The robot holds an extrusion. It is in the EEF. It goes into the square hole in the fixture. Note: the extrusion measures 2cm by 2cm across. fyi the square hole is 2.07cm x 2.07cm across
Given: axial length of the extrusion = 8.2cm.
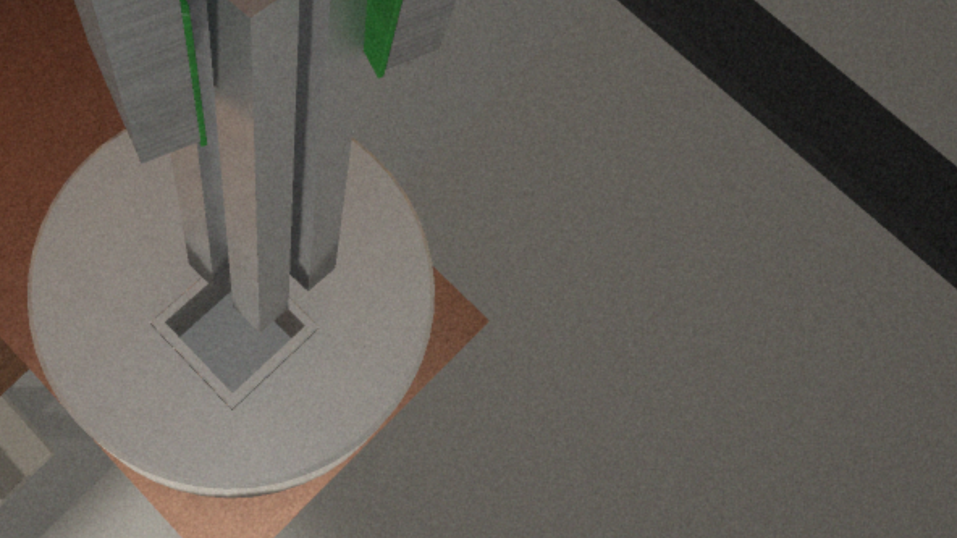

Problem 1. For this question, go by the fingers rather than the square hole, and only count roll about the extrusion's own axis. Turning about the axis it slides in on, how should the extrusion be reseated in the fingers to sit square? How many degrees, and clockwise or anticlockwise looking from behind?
20 degrees clockwise
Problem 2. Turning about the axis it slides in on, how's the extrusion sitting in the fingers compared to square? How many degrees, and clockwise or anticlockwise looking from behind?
20 degrees anticlockwise
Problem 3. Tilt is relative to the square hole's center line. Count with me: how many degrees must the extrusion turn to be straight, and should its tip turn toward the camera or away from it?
10 degrees, away from the camera.
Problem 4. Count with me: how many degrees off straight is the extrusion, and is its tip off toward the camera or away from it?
10 degrees, toward the camera.
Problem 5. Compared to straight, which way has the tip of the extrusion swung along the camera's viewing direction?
Toward the camera
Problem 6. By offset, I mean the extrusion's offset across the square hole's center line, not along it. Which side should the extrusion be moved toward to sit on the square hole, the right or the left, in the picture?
left
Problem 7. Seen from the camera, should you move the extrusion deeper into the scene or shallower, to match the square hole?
Shallower
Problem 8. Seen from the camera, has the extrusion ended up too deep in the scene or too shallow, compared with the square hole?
Too deep
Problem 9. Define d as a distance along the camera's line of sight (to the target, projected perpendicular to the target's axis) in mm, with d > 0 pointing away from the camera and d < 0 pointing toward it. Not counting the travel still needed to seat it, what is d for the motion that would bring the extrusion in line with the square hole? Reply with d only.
-7
